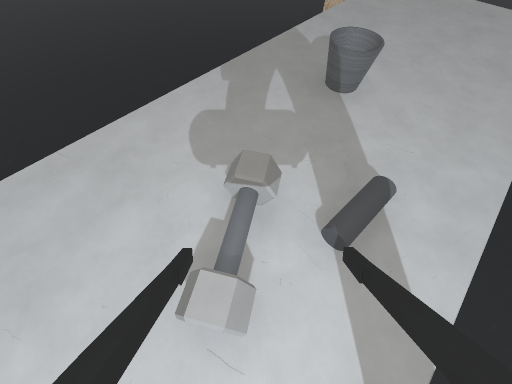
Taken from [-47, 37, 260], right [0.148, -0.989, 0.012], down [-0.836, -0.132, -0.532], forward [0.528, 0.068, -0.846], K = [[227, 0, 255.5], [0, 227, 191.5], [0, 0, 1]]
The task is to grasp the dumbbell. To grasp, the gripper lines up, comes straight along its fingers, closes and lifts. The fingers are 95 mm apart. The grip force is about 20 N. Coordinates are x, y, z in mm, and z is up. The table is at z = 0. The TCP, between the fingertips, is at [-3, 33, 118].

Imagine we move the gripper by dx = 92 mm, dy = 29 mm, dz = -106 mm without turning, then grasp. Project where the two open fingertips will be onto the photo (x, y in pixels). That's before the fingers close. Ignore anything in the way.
[211, 204] and [287, 203]

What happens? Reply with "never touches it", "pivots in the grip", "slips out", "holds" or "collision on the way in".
pivots in the grip

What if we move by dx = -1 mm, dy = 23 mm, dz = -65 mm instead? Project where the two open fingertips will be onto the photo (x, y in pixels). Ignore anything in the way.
[183, 274] and [291, 273]

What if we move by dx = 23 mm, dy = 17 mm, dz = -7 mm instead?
[181, 222] and [313, 221]
